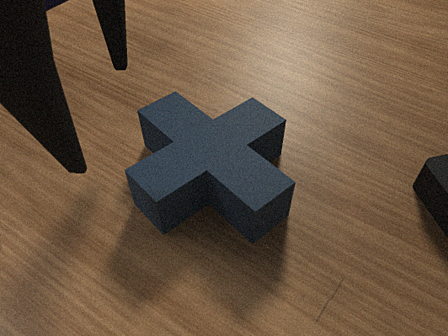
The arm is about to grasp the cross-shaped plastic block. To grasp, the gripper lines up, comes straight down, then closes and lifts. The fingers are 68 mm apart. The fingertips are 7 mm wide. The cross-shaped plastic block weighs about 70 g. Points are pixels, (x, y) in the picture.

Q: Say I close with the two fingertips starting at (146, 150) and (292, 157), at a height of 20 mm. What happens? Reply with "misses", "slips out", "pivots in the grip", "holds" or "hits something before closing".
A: holds
